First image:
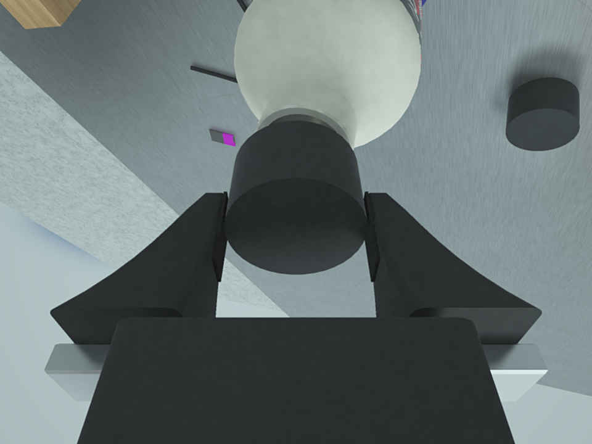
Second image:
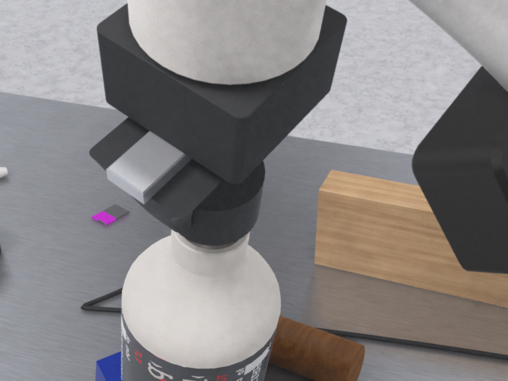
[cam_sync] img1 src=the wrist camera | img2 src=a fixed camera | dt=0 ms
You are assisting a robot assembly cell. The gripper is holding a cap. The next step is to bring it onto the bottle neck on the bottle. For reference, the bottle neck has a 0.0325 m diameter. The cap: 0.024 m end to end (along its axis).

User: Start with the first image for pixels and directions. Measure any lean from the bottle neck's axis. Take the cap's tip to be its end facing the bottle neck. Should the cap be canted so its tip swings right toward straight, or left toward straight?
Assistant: Right
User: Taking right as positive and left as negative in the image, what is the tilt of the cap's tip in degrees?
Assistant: -10°
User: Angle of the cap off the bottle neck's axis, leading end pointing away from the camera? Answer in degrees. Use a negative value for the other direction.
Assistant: 7
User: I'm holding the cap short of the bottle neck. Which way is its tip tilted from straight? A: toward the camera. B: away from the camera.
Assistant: B
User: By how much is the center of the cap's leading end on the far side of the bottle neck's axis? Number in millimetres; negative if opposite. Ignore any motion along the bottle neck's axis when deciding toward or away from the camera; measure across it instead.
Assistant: 1
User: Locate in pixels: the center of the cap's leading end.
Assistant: (296, 173)
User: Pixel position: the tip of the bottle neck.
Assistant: (302, 148)
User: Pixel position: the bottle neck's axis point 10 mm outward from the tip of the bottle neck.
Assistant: (296, 169)
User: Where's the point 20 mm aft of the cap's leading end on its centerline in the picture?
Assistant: (296, 220)
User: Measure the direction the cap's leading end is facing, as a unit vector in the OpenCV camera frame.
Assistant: [0.00, -0.72, 0.69]
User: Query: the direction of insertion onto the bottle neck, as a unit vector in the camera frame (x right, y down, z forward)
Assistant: [0.19, -0.76, 0.61]
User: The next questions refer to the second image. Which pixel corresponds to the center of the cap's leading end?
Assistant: (212, 205)
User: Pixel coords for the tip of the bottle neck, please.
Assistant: (211, 225)
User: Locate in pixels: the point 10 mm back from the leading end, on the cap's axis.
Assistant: (213, 191)
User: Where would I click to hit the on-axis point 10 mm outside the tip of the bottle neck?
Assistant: (213, 208)
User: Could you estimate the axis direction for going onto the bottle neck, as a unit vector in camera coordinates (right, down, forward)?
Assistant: [-0.13, 0.73, 0.67]
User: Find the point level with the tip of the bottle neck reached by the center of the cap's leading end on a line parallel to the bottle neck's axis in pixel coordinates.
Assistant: (210, 224)
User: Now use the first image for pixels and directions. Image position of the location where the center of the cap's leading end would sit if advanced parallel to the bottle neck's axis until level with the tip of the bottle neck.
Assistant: (302, 149)
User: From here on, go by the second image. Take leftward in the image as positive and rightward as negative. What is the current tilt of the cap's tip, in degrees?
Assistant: -2°
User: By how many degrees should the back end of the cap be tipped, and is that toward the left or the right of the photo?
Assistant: 2°, toward the right.
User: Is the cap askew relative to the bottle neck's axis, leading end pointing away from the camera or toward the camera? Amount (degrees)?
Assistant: away, 12°
